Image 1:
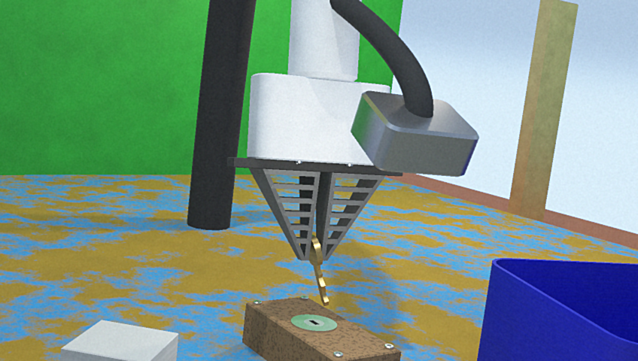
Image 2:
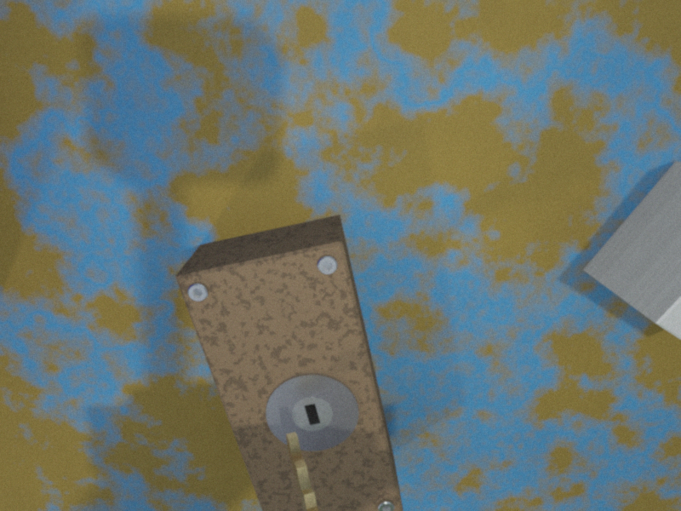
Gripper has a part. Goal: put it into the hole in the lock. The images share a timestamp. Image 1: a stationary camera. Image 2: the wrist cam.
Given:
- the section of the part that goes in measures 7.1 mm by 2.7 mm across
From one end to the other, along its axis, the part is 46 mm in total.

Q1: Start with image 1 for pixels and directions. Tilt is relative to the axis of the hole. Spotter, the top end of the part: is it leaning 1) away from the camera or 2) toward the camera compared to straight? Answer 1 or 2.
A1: 1
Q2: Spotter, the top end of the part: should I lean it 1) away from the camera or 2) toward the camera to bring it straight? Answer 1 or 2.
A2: 2
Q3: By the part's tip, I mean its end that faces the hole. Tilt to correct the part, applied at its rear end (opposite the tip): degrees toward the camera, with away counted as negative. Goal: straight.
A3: 2°
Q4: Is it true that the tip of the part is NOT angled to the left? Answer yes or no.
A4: yes
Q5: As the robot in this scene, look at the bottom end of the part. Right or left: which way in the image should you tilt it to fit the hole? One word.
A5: left
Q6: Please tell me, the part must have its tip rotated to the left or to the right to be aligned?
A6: To the left.
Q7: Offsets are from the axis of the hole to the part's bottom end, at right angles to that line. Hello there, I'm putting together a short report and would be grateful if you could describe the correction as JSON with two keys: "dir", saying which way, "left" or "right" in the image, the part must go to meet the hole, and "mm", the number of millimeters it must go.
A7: {"dir": "left", "mm": 6.4}
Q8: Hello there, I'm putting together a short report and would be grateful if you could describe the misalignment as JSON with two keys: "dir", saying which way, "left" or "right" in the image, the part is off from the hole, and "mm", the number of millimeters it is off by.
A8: {"dir": "right", "mm": 6.4}
